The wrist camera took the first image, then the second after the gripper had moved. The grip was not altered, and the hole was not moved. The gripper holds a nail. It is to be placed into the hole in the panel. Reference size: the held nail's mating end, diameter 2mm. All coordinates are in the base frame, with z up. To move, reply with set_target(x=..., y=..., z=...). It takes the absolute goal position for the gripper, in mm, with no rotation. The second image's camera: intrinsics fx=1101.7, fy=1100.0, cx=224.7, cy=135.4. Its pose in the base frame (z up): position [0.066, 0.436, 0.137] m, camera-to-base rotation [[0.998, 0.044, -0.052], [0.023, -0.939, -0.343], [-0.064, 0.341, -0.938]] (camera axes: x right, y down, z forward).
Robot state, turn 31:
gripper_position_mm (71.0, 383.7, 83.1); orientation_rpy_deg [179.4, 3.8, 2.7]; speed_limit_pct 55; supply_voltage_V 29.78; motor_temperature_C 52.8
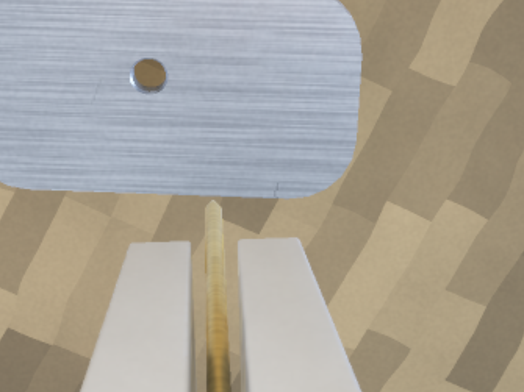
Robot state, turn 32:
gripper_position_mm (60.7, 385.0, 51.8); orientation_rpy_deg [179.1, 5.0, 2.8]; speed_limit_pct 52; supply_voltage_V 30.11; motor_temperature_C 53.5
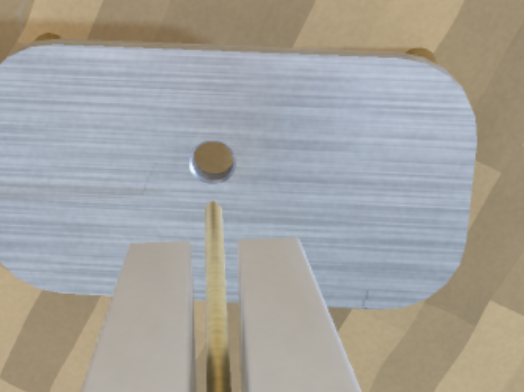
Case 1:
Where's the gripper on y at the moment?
385.0 mm
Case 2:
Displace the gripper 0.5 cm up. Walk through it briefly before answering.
Now at (60.7, 385.0, 51.8)
Move by (0.0, 0.0, 5.0)
x: 60.7 + 0.0 = 60.7
y: 385.0 + 0.0 = 385.0
z: 51.8 + 5.0 = 56.8
Final answer: set_target(x=60.7, y=385.0, z=56.8)
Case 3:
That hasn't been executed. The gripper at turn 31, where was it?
(71.0, 383.7, 83.1)
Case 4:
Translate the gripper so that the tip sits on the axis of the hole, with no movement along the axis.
set_target(x=60.3, y=388.7, z=51.8)
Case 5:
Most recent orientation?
[179.1, 5.0, 2.8]
